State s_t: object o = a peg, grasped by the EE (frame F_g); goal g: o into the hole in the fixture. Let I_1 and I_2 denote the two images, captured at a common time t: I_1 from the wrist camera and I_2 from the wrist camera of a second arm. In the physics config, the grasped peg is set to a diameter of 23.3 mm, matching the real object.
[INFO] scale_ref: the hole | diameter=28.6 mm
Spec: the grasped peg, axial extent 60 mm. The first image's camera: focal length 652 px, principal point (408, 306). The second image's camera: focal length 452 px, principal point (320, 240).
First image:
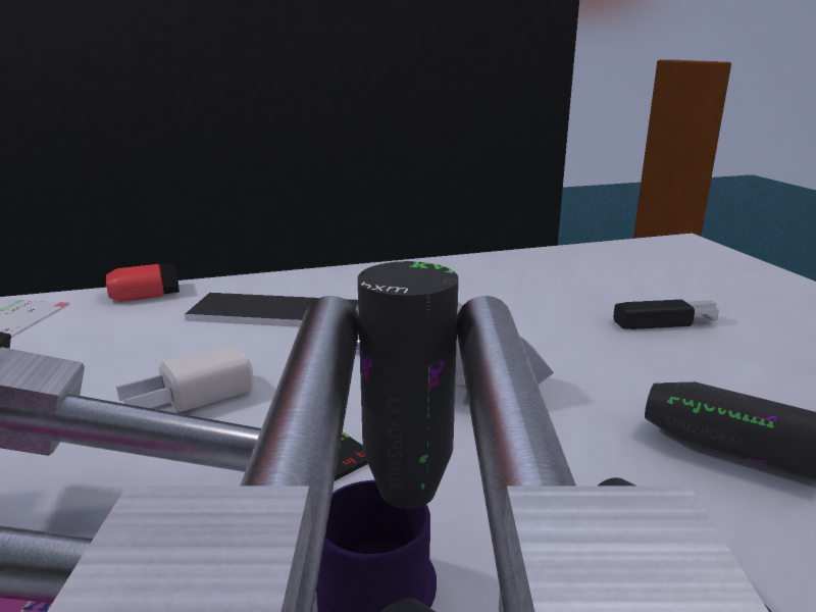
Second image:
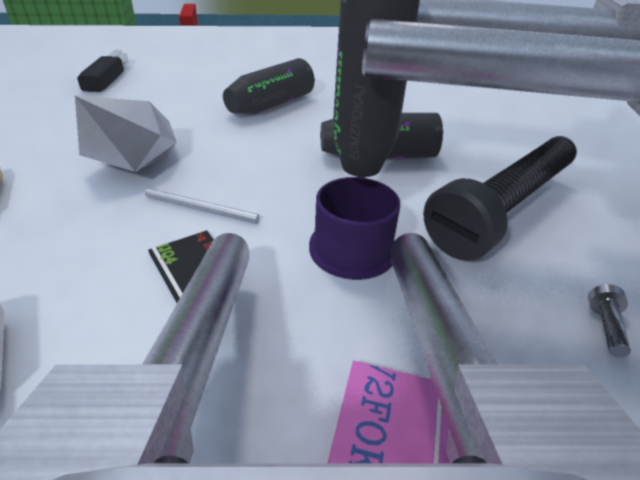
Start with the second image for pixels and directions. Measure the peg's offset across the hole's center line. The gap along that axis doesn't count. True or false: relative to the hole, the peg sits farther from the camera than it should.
True

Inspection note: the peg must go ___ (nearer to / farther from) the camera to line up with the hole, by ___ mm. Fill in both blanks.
Nearer to, 9.5 mm
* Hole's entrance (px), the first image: (372, 515)
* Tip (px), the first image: (407, 490)
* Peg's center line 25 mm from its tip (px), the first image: (407, 408)
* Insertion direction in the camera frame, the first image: [0.00, 0.93, 0.38]
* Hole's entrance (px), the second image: (358, 198)
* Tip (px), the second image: (361, 167)
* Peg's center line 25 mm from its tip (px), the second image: (368, 102)
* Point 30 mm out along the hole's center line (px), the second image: (366, 121)
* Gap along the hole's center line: 7.7 mm
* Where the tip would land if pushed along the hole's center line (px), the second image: (359, 184)
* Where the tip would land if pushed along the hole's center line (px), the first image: (407, 514)

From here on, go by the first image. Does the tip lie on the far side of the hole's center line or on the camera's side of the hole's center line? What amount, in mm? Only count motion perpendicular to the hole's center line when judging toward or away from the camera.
Far side, 0.1 mm
